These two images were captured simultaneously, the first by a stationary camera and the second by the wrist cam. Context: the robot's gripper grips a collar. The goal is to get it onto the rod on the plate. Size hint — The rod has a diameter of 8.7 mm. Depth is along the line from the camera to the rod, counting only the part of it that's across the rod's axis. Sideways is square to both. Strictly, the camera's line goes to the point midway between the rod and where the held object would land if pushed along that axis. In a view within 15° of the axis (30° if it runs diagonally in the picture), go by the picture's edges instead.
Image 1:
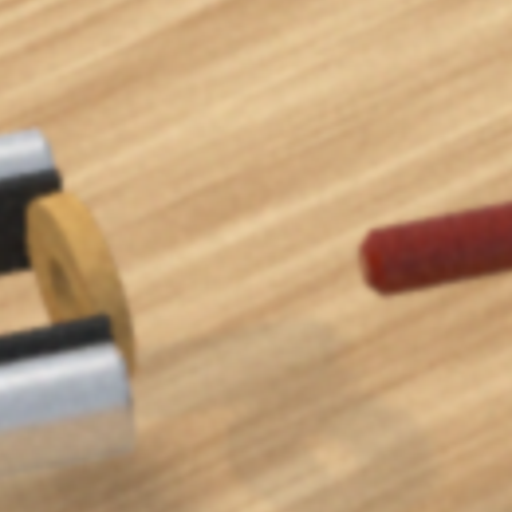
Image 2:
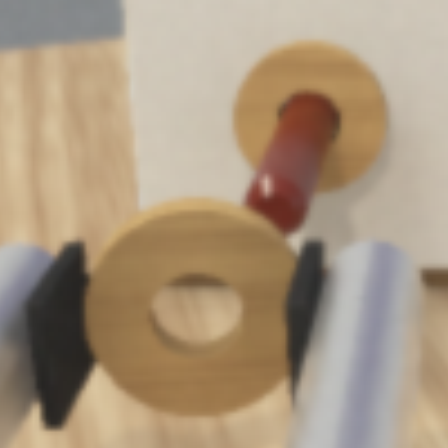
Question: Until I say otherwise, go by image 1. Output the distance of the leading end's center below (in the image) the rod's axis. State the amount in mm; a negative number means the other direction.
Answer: -4.0
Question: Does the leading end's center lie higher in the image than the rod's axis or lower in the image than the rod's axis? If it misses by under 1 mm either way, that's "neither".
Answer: Higher
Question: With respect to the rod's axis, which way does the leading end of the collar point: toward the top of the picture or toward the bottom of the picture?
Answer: Up
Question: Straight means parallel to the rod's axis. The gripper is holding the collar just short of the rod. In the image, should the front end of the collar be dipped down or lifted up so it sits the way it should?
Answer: down
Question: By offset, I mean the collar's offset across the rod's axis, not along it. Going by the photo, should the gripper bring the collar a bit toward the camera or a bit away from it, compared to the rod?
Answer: A bit toward the camera, 1.8 mm.
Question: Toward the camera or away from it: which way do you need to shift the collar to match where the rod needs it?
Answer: Toward
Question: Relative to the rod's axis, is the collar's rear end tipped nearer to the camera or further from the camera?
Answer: Nearer
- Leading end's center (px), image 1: (98, 286)
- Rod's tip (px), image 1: (363, 266)
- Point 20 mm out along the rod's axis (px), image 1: (205, 298)
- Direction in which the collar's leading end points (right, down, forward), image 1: [0.90, -0.33, 0.27]
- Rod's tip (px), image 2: (273, 212)
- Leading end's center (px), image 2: (197, 300)
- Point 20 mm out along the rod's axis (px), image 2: (251, 270)
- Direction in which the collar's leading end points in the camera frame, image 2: [-0.16, -0.41, 0.90]
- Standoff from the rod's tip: 32.5 mm
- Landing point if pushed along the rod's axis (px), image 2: (242, 201)
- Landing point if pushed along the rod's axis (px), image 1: (354, 235)
